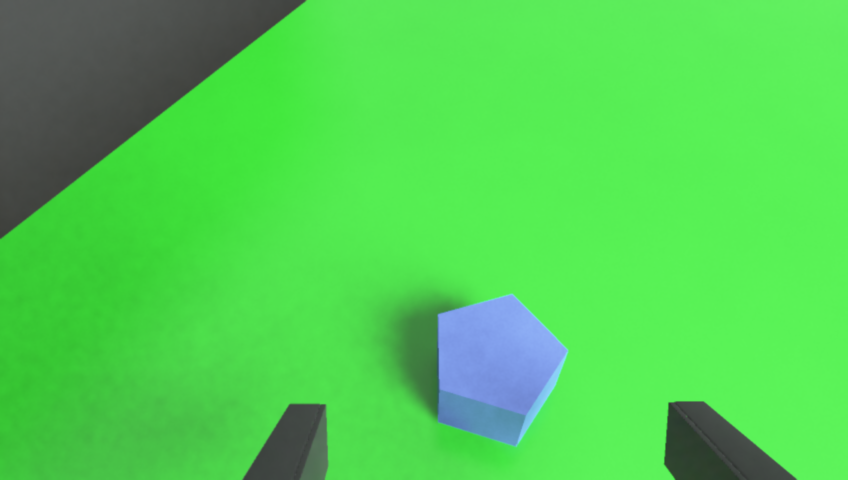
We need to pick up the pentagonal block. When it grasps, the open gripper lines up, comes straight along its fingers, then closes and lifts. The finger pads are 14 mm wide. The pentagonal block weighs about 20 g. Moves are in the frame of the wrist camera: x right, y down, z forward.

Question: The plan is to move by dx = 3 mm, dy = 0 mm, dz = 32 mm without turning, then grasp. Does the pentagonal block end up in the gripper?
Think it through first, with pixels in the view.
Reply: Open fingertips: (359, 395) and (629, 393)
Their height above the table: 24 mm
Way in: clear.
The fingers overlap it by 2 mm from their tips.
They meet a corner or a slope.
That's too steep for friction to hold.
Answer: No
